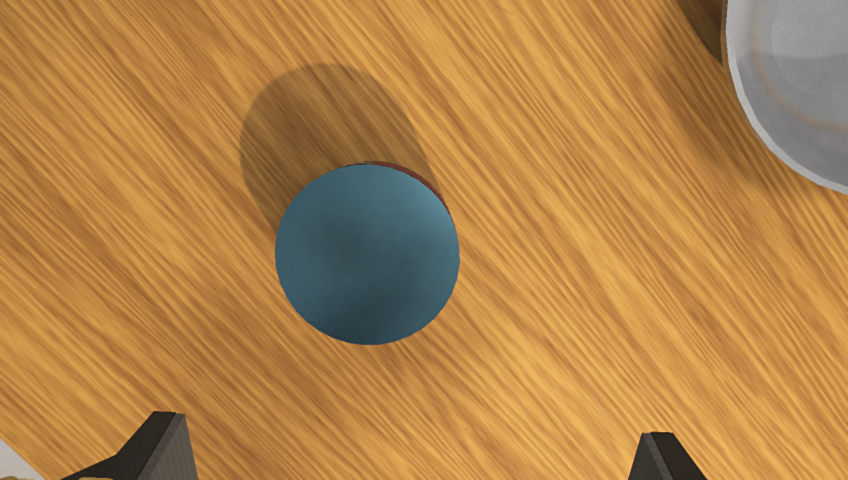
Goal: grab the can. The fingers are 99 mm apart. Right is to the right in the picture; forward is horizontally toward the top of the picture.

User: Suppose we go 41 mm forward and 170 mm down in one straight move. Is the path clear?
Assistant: No
